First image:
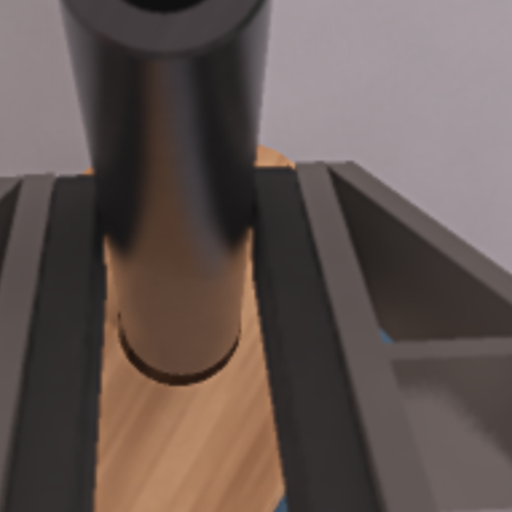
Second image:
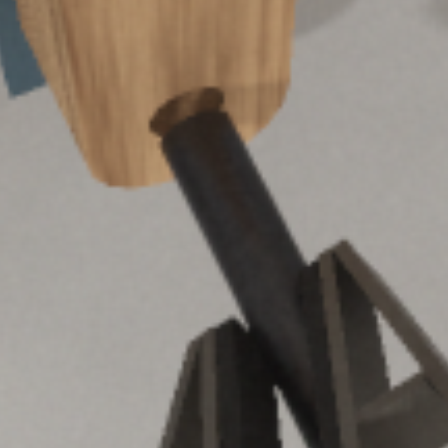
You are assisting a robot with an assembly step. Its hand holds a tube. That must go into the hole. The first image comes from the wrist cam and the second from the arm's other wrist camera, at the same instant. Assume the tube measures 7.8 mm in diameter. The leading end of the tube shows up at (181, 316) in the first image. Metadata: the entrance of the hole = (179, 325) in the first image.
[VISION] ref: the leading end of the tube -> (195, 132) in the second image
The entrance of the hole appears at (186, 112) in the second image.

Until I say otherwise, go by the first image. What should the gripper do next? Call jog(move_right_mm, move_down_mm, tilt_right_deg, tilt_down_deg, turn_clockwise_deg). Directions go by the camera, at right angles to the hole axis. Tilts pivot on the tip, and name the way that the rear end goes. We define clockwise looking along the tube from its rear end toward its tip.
jog(-0.2, 0.0, 0, 0, 0)

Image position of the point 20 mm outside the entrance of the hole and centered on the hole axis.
(174, 243)

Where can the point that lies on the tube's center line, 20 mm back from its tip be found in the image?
(177, 230)

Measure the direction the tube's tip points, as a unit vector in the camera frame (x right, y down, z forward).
[-0.01, 0.22, 0.98]

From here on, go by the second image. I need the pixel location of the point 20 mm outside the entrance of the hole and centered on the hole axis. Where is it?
(270, 276)

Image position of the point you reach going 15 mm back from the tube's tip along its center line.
(257, 256)

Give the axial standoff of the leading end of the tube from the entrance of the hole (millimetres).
2.5

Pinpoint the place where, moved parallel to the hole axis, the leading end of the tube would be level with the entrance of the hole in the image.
(185, 113)

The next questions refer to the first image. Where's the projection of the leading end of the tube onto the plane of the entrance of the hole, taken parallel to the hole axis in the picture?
(182, 325)
